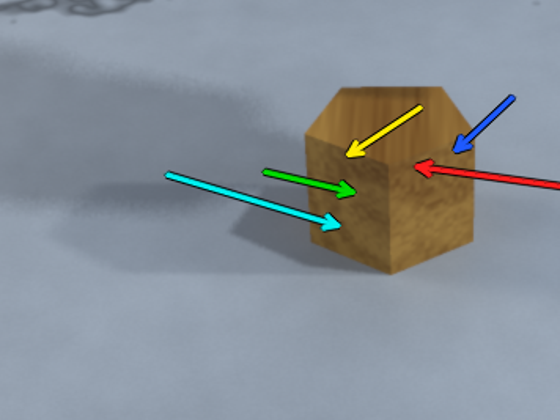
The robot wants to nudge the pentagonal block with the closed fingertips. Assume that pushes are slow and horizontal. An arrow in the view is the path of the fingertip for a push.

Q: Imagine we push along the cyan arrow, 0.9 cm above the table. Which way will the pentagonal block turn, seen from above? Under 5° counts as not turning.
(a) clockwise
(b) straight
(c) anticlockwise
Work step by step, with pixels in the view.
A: The push goes from (167, 174) to (337, 225).
In the view, it goes mostly right.
The center of mass is at (391, 175). Projected to the push's height, it's at (391, 195).
The push's line passes below the center of mass.
Pushing right, below the center of mass, turns it counterclockwise.
Answer: c
